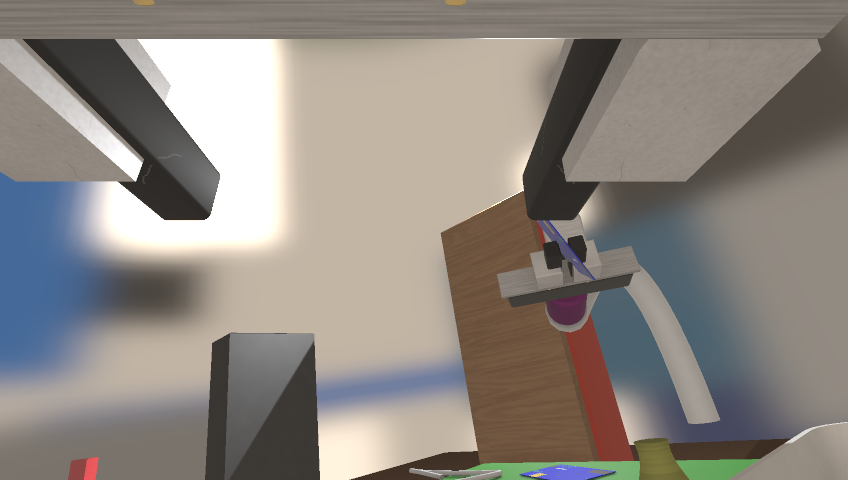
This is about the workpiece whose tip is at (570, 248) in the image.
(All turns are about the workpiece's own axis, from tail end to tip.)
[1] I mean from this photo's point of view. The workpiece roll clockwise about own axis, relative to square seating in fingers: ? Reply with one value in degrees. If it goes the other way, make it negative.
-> -24

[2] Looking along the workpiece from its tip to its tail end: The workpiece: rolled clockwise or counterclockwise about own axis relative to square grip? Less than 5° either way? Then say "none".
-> counterclockwise

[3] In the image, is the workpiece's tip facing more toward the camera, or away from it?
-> toward

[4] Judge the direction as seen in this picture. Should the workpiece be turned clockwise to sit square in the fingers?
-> yes

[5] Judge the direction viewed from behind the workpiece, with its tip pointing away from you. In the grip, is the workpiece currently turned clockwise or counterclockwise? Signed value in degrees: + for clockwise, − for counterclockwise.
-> 24
